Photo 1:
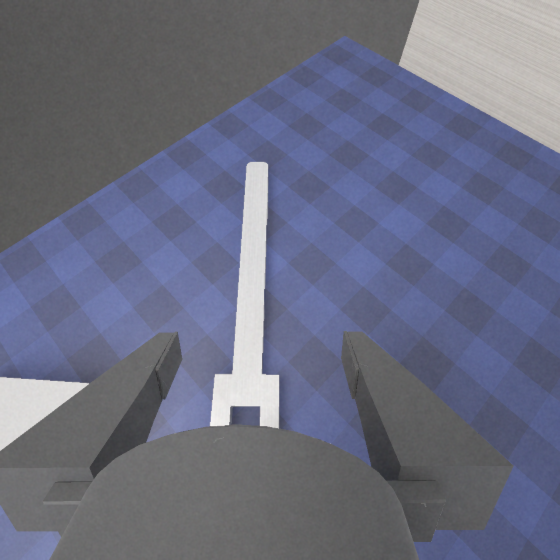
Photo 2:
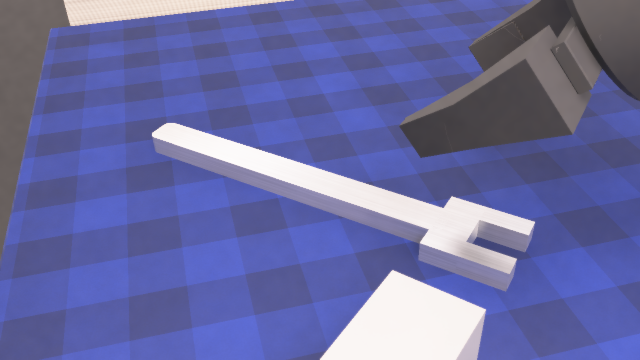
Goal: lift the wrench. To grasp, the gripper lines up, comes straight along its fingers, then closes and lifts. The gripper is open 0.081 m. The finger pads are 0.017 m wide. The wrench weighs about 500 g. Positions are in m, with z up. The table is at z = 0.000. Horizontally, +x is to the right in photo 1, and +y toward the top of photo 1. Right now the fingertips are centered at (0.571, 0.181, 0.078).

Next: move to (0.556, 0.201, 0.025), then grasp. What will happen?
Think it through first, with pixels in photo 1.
Open fingertips: (183, 333) and (303, 333)
Their height above the table: 0.025 m
Way in: clear.
Between the pads: nothing. They close 0.009 m to the side of it.
Answer: The fingers miss it, and close on air.

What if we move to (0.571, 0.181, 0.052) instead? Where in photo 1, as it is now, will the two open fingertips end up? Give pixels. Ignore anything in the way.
(193, 355) and (334, 354)

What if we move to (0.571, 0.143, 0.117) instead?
(133, 428) and (370, 427)
